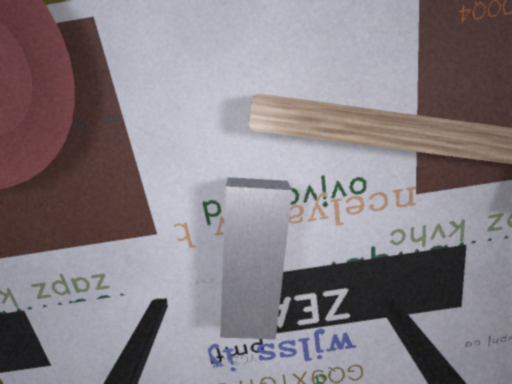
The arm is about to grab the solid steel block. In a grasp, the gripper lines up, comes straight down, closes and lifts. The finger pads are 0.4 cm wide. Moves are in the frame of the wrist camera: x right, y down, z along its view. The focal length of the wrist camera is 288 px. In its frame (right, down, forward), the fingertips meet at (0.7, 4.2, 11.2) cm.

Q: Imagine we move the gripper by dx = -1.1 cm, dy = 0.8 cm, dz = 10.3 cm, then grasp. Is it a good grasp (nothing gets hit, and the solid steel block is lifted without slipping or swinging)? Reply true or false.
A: true
